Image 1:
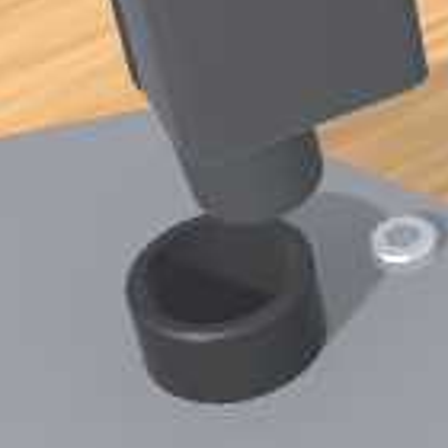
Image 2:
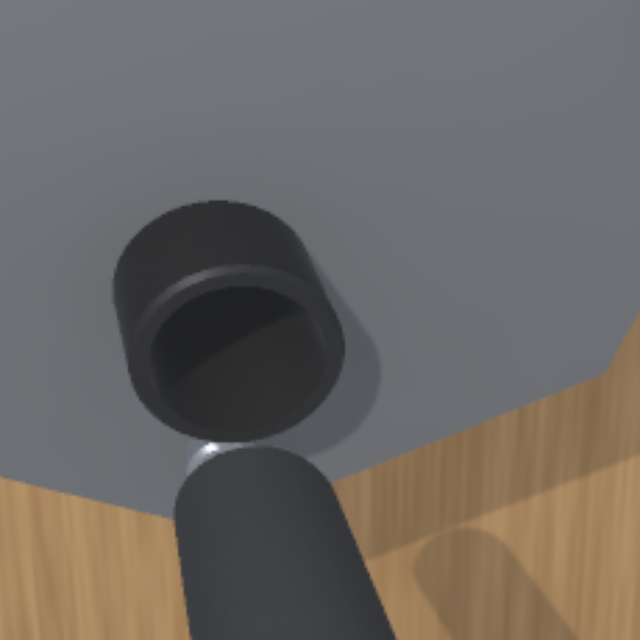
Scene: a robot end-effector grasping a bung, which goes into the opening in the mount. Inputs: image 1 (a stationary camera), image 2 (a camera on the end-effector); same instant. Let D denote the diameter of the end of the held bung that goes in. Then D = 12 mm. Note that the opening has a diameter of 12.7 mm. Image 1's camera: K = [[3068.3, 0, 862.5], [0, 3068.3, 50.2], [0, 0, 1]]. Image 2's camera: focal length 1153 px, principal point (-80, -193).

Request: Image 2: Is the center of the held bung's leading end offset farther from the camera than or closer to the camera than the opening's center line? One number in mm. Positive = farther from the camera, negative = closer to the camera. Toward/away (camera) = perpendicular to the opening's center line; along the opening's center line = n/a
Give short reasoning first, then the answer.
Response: Image 2: tip at (256, 516), opening at (237, 360)
Image 1: tip at (258, 176), opening at (219, 270)
Let g be the gap along the axis, d the offset away from image 2's camera, and s the offset to the right in image 2
s ≈ -2.0 mm
In image 2 it looks 9.1 mm out along the axis: 0.69 g + 0.73 d + 0.01 s = 9.1
In image 1 it looks 4.9 mm across the axis (right is positive): 0.86 d - 0.51 s = 4.9
Solving: g = 8.4 mm, d = 4.5 mm
Answer: 4.5

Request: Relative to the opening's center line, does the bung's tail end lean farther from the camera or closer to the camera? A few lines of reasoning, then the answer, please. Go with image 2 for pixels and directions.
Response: If it were straight, the bung would be seen about 49° from end-on
It's seen about 44° from end-on
Its tail end leans 49 - 44 = 5° closer to the camera, so its tip points farther from the camera
Answer: closer

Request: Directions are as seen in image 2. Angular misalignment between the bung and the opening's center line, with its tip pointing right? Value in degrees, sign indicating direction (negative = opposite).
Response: 1

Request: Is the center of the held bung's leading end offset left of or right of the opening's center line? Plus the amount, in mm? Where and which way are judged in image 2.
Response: left, 2.0 mm
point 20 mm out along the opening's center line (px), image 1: (173, 88)
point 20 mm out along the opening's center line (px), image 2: (326, 626)
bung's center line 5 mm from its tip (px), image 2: (274, 581)
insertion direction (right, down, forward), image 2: [0.01, -0.28, 0.96]
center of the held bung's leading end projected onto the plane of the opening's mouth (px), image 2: (225, 415)
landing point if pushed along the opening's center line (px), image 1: (275, 251)
